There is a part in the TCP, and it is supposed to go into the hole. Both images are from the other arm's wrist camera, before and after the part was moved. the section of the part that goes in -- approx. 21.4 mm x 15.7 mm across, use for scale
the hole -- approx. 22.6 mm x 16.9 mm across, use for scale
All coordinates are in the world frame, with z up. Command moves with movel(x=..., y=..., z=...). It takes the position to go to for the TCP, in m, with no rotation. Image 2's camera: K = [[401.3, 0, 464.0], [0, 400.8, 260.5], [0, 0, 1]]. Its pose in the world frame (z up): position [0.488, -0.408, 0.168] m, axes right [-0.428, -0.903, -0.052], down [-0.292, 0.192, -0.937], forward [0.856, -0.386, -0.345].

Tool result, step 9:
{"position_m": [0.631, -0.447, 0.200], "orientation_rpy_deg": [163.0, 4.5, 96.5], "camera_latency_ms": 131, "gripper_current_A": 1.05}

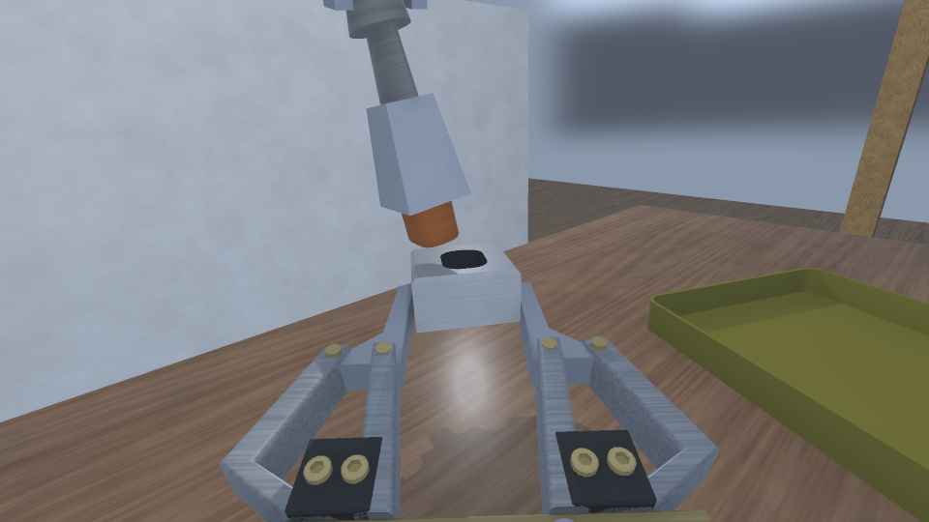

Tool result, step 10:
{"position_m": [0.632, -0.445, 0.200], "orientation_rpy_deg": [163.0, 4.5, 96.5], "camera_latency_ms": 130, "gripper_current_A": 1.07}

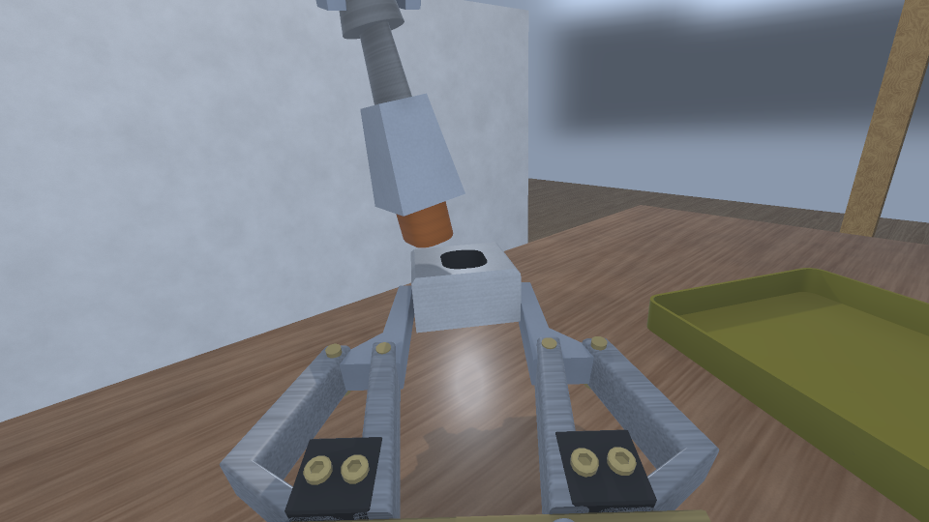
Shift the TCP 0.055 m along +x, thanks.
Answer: movel(x=0.687, y=-0.445, z=0.200)
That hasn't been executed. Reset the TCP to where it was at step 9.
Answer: movel(x=0.631, y=-0.447, z=0.200)
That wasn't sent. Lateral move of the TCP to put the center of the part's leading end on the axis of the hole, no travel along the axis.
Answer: movel(x=0.624, y=-0.456, z=0.200)
